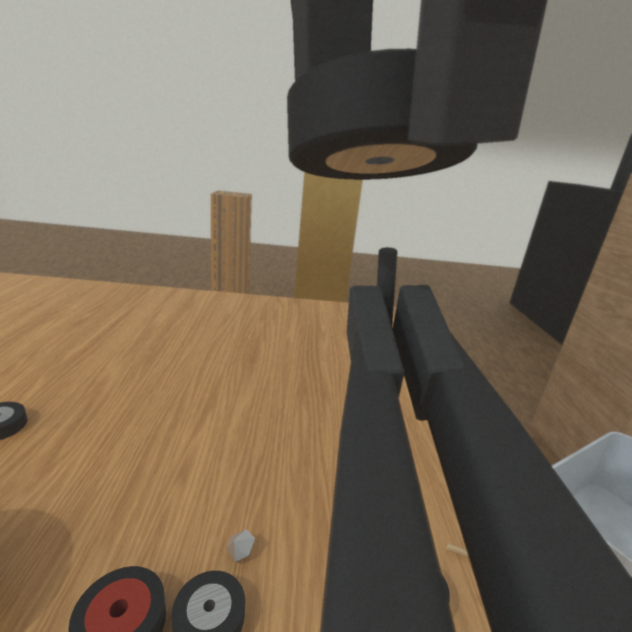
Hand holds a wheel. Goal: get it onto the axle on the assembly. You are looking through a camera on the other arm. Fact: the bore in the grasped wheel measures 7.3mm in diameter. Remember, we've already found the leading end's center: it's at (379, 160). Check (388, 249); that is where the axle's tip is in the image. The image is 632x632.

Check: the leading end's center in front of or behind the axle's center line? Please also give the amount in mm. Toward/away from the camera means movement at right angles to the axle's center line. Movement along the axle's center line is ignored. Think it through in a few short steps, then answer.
Leading end at (379, 160), axle at (388, 249)
Gap along the axis ≈ 25.3 mm
Pushed straight on, it lands at (375, 261)
Its miss has a component of 13.2 px toward the viewer
Scale that way ≈ 0.92 px/mm
Offset = 13.2 / 0.92 = 14.3 mm
So: in front, 14.3 mm
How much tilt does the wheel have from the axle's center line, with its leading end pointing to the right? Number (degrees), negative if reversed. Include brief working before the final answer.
Leading end at (379, 160)
10 mm back along its center line: (379, 117)
If it were straight, that would be at (381, 114)
The difference has a component of 2.2 px to the left
At about 4.28 px/mm, that's 2.2 / 4.28 = 0.5 mm
Its tail end leans asin(0.5 / 10) = 3° that way, so its leading end points to the right
So: 3
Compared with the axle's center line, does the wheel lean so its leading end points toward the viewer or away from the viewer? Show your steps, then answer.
If it were straight, the wheel would be seen about 88° from end-on
It's seen about 104° from end-on
Its tail end leans 104 - 88 = 16° away from the viewer, so its leading end points toward the viewer
So: toward
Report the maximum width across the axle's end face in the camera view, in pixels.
16 px
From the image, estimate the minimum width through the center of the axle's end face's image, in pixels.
4 px
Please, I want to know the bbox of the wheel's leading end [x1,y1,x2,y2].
[289, 129, 477, 180]
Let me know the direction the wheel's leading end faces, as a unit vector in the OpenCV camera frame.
[0.02, 0.99, 0.14]
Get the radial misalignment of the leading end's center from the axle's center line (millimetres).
14.8 mm
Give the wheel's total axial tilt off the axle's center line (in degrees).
16°
